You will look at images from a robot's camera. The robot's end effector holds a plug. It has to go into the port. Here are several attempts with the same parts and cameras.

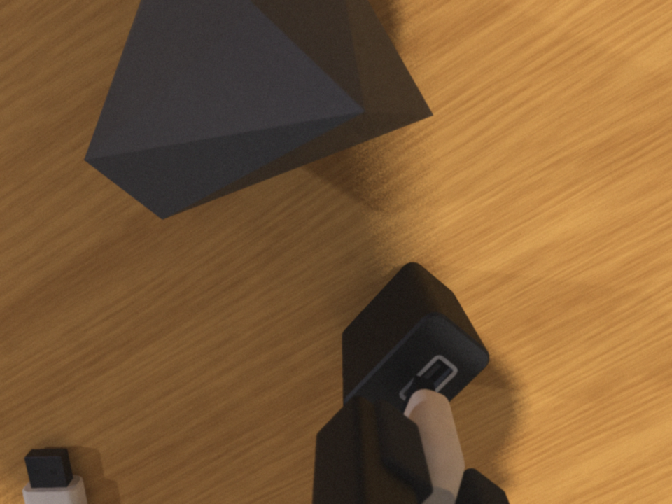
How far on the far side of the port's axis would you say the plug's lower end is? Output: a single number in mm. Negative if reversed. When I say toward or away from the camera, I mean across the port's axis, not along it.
0.9

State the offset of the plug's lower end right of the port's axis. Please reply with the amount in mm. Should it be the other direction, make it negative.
-4.0
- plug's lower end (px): (415, 400)
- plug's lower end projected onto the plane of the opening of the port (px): (412, 390)
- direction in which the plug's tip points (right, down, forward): [0.08, -0.21, 0.97]

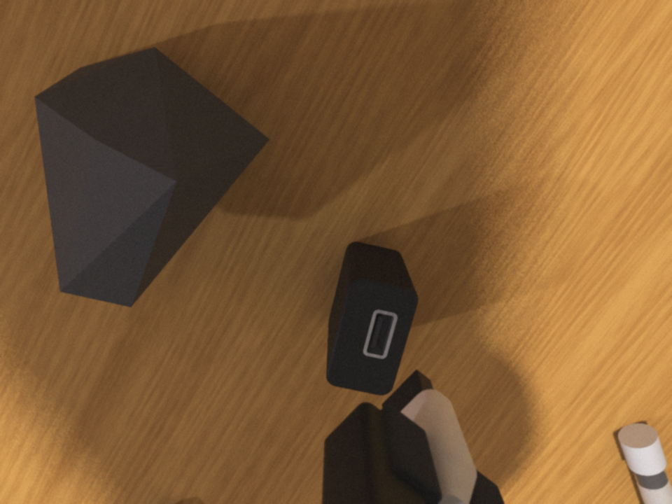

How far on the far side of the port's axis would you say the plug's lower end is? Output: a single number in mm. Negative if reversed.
1.5

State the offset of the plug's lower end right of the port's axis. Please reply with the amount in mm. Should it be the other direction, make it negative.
3.5
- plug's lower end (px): (405, 392)
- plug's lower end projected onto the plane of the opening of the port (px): (393, 337)
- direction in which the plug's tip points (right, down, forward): [0.00, -0.28, 0.96]

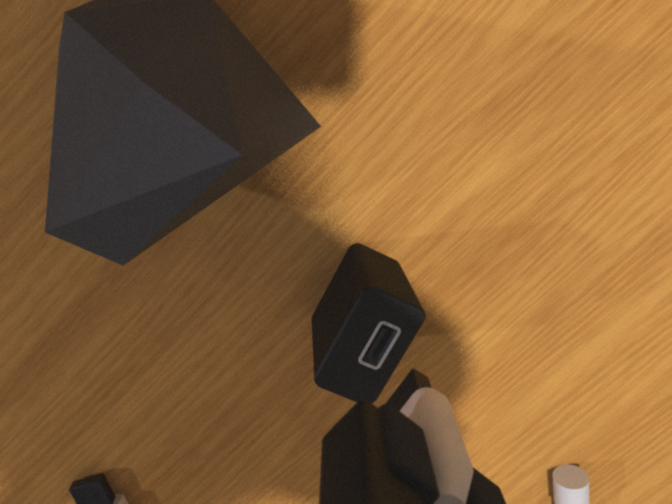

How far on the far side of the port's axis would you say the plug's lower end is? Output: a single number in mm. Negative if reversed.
-1.5

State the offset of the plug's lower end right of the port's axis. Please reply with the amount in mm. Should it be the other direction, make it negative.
2.8
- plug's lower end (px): (405, 391)
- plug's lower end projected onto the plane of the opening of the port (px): (387, 337)
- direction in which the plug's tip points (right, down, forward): [0.00, -0.28, 0.96]

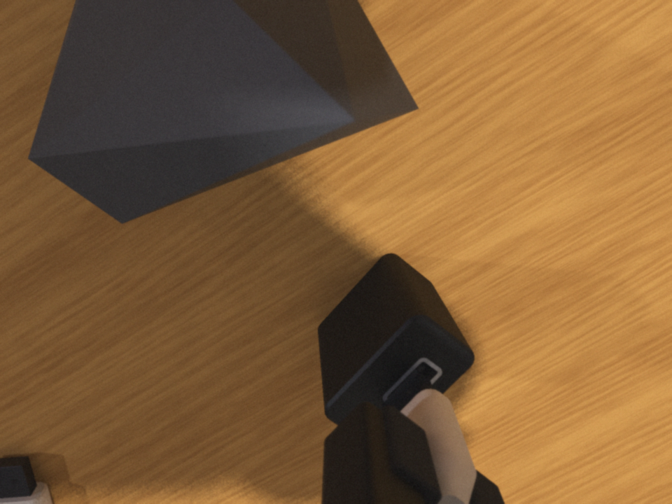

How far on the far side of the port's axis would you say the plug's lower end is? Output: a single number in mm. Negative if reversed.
1.0

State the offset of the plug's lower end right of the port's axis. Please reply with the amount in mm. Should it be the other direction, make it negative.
-1.9
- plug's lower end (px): (405, 392)
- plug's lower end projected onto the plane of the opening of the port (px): (405, 391)
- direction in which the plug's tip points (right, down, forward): [0.00, -0.28, 0.96]

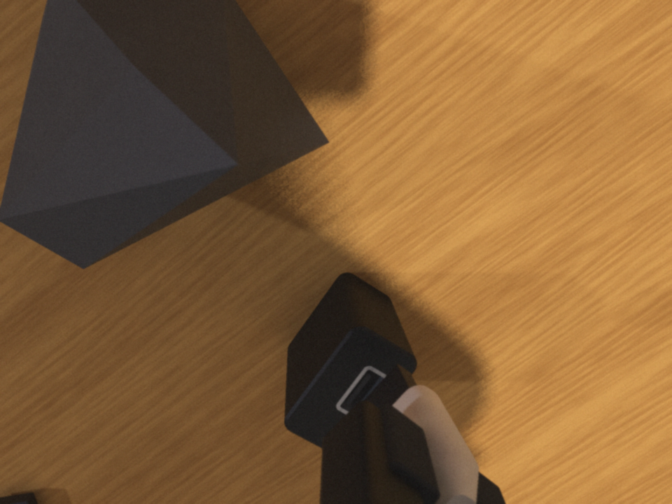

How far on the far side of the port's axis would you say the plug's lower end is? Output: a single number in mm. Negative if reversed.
-5.6

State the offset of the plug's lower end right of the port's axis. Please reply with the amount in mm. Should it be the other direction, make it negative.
6.0
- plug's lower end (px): (386, 386)
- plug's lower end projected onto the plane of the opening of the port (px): (381, 367)
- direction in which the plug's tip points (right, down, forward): [-0.16, -0.32, 0.93]
